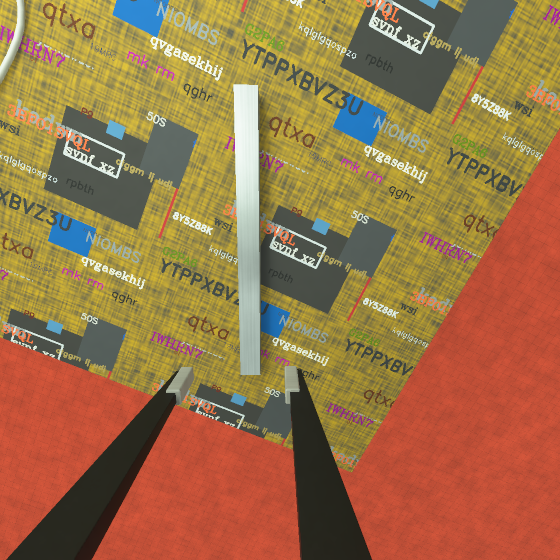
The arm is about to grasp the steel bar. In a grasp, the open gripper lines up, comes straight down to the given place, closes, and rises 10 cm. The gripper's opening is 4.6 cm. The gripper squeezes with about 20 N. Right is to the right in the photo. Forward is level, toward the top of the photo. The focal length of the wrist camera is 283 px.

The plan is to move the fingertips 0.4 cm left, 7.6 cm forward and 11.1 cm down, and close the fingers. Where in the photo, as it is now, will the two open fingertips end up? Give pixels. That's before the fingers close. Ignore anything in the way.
(221, 220) and (276, 220)

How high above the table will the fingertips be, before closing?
0.8 cm

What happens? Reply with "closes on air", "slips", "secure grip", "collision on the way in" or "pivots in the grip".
secure grip

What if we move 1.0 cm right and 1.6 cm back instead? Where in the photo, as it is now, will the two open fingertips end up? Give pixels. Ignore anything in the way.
(215, 401) and (304, 400)

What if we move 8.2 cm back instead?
(203, 504) and (283, 503)

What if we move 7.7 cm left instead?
(41, 373) and (132, 372)

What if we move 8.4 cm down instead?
(224, 317) and (281, 317)

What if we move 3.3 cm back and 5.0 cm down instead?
(217, 378) and (282, 377)

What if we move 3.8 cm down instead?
(211, 342) and (283, 341)

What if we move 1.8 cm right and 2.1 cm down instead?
(235, 354) and (314, 353)

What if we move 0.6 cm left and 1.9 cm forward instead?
(179, 337) and (272, 337)
